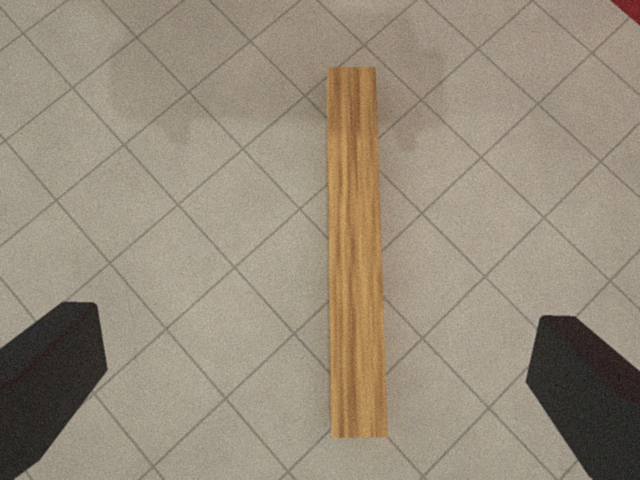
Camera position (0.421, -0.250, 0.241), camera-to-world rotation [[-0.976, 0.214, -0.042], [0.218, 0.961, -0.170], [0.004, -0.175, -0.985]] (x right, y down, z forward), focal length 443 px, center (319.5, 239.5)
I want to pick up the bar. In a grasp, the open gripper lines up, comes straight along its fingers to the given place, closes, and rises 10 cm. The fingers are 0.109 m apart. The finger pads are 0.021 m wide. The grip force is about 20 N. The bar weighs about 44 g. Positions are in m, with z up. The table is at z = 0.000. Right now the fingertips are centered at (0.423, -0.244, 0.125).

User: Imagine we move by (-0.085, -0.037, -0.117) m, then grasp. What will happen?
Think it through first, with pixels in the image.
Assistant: Open fingertips: (356, 224) and (558, 229)
Their height above the table: 0.008 m
Way in: a finger hits the bar at (354, 250).
Answer: A finger hits the bar on the way in.
